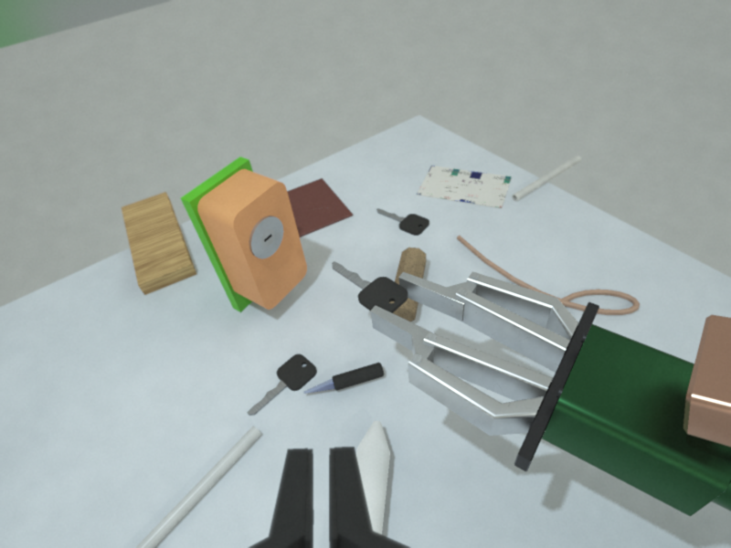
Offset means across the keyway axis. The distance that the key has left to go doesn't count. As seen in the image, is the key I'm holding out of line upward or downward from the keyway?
upward
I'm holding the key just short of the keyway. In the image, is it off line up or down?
up
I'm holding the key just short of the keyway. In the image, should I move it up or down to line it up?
down
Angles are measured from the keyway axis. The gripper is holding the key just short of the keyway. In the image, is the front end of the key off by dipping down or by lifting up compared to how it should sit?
up
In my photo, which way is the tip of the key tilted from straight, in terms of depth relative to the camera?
Away from the camera
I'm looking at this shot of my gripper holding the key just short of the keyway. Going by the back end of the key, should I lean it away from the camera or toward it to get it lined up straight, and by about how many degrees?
Away from the camera, 6°
